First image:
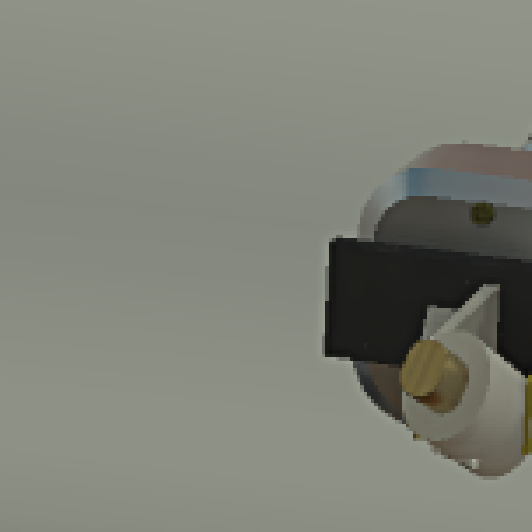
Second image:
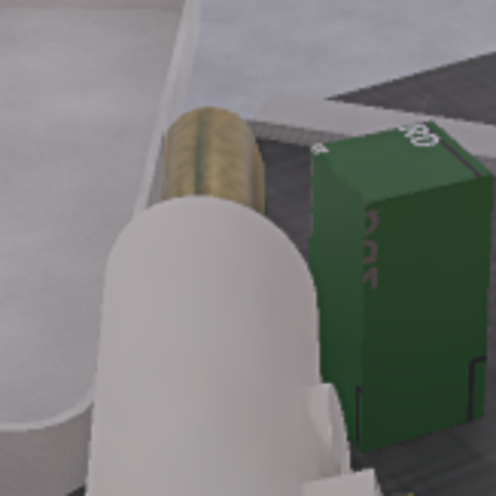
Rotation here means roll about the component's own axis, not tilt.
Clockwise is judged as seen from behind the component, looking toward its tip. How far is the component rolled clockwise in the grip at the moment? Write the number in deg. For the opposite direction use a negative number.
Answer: -14.3
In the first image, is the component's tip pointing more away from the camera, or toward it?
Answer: Toward
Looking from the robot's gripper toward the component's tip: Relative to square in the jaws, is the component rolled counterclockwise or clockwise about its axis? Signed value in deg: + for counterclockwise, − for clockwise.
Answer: 14.3
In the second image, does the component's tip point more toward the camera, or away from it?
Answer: Away
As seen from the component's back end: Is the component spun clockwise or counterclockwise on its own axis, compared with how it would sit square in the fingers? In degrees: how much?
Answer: Counterclockwise, 14.3°
